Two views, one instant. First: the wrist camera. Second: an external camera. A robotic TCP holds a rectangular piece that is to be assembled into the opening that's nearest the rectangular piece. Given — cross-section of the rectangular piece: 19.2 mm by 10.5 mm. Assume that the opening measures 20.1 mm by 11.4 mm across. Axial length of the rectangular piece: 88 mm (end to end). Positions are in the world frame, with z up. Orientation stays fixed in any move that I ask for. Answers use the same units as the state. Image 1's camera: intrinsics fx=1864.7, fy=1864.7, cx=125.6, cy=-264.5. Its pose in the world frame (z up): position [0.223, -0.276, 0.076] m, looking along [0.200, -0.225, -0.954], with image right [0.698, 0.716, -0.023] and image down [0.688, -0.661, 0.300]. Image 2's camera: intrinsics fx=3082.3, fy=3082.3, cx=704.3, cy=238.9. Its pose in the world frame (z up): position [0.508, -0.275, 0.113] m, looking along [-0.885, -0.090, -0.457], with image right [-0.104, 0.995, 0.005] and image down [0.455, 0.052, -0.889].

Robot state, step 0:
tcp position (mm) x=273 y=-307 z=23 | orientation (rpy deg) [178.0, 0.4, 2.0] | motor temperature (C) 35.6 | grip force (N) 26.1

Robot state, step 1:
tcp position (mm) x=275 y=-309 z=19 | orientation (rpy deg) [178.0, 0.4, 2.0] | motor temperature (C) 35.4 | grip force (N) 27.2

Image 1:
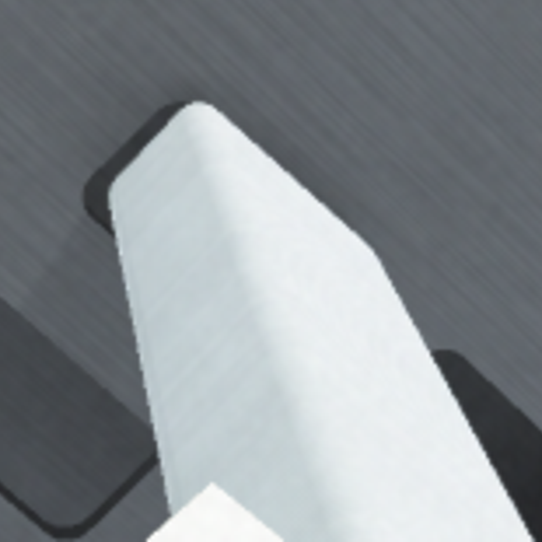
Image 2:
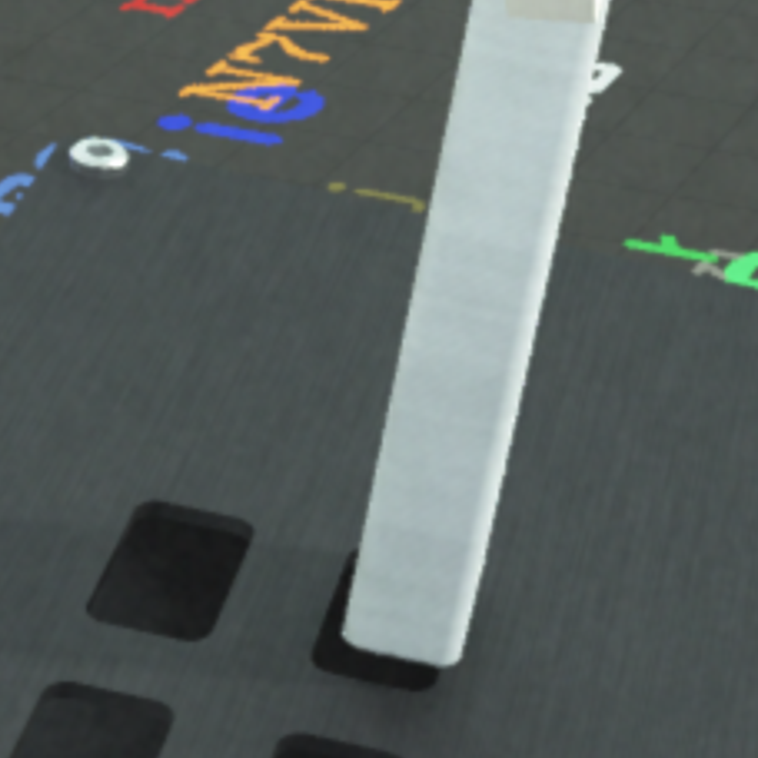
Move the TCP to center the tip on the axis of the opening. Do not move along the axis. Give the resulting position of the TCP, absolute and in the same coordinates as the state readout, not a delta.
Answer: x=275 y=-311 z=19
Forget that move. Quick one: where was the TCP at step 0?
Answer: x=273 y=-307 z=23
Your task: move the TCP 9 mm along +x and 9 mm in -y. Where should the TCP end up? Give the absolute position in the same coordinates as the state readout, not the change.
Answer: x=284 y=-318 z=19
